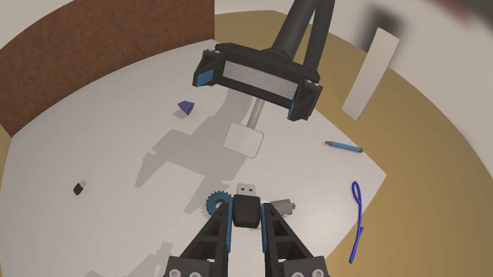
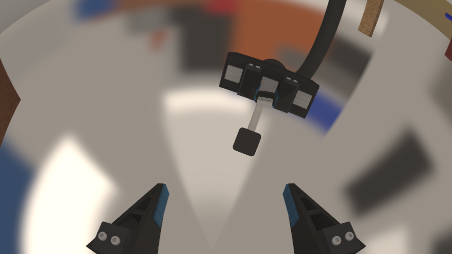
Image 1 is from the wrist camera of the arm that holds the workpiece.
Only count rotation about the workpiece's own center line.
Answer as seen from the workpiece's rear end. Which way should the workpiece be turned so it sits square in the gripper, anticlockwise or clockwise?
anticlockwise

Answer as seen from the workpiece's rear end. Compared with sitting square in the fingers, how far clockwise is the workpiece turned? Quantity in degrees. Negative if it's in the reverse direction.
11

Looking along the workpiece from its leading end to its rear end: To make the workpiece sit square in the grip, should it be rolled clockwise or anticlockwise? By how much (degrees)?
clockwise, 11 degrees

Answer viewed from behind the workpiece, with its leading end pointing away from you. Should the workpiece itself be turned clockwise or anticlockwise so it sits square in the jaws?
anticlockwise
